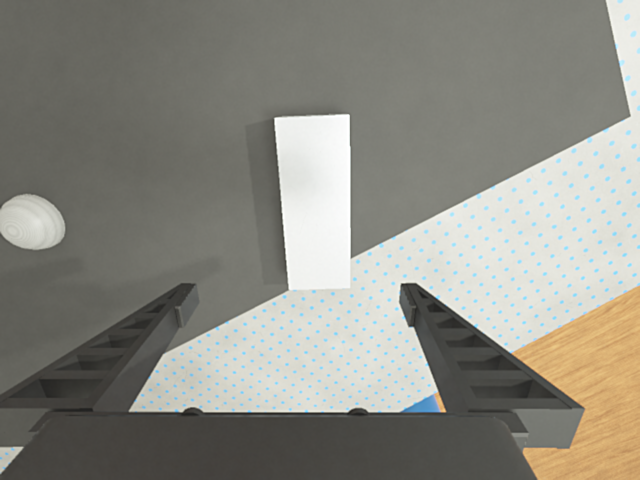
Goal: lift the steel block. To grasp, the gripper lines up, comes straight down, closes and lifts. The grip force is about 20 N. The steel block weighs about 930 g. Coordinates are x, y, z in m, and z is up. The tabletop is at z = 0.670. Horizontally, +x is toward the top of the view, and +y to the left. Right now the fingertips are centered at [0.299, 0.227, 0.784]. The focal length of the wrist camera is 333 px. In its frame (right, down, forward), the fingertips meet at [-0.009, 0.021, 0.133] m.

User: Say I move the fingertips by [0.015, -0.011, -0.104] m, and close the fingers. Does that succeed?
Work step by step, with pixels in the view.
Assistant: Open fingertips: [265, 192] and [384, 191]
Their height above the table: 0.011 m
Way in: clear.
The fingers overlap it by 0.013 m from their tips.
Width at the pads: 0.043 m
Once gripped, the pads press on it head-on.
Weight: about 930 g
Center of mass: [316, 206], 0.010 m horizontally from the middle of where it's gripped
The pads can hold that.
Answer: Yes
